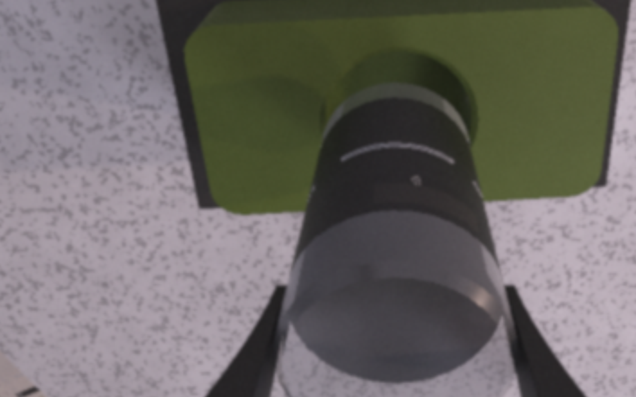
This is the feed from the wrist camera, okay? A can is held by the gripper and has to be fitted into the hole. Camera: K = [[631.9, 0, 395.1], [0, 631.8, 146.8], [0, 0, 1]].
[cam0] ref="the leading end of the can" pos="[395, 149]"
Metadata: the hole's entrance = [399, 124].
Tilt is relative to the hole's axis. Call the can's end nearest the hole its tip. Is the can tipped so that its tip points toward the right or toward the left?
Its tip points toward the right.

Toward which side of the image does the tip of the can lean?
Right

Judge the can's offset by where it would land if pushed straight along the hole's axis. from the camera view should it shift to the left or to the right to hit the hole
to the right

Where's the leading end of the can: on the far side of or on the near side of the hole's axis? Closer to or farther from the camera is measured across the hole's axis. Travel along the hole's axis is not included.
Near side

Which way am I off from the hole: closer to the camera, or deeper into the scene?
Closer to the camera.

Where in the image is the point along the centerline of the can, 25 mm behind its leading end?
[395, 189]

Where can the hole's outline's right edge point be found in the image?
[472, 115]

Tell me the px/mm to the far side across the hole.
2.6

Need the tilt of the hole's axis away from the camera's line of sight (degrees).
25 degrees

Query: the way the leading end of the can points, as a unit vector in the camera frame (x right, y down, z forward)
[0.00, -0.44, 0.90]

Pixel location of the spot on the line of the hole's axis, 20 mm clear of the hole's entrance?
[402, 149]

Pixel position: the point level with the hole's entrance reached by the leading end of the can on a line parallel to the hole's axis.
[392, 117]

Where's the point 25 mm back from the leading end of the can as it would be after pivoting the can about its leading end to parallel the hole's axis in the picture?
[399, 189]
